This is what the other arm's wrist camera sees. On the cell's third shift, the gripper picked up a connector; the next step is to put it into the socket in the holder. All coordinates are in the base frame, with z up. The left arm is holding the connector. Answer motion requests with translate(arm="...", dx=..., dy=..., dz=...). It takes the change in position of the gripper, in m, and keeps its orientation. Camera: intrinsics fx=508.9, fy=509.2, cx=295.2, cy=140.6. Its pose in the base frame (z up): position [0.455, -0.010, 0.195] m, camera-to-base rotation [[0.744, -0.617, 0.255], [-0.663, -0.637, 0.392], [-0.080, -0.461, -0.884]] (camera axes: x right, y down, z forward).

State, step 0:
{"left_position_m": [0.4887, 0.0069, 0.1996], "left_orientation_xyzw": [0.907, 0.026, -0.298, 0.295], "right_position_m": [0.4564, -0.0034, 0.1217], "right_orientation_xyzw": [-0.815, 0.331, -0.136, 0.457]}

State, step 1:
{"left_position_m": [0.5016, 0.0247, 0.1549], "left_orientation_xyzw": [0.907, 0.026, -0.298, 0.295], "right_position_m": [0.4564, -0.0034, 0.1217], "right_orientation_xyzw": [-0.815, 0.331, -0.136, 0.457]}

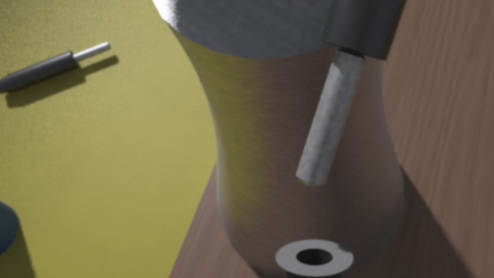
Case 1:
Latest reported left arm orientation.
[0.907, 0.026, -0.298, 0.295]
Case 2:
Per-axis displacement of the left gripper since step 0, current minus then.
[0.0129, 0.0178, -0.0447]
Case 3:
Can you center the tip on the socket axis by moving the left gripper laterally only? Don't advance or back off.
translate(arm="left", dx=-0.0011, dy=-0.0025, dz=0.0028)
